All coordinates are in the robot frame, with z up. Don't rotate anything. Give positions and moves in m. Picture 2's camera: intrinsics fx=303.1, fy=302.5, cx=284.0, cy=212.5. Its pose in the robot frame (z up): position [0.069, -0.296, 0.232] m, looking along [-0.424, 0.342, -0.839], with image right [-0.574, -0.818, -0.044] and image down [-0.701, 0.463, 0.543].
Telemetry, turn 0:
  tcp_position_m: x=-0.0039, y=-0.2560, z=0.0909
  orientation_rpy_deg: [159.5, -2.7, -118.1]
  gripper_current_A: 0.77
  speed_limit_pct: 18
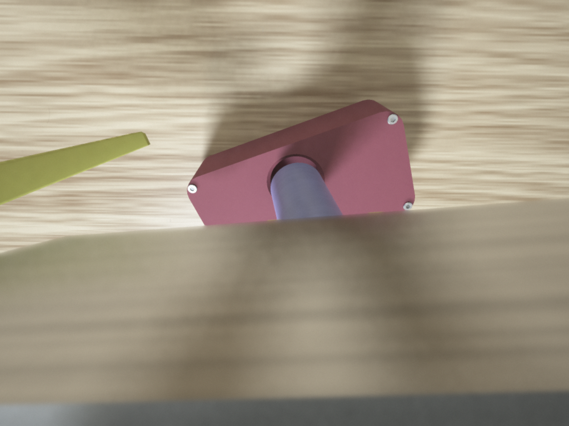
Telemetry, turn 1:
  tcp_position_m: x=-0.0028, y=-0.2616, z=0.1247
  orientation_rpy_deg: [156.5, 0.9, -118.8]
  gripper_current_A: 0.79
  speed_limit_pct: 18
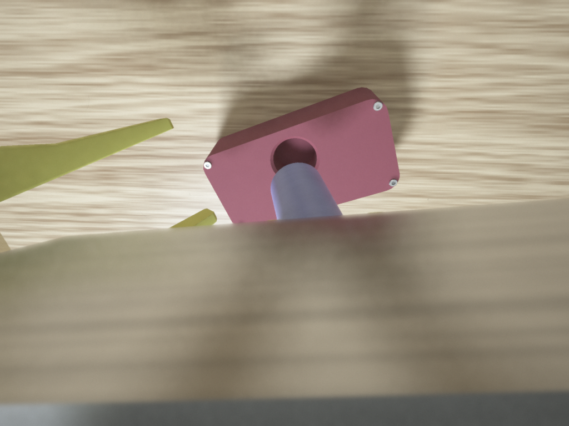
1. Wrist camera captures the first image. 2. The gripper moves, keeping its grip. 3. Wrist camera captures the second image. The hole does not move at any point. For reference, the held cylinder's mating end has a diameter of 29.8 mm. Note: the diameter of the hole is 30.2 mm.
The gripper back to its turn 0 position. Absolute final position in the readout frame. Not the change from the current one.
x=-0.0039, y=-0.2560, z=0.0909
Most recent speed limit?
18%
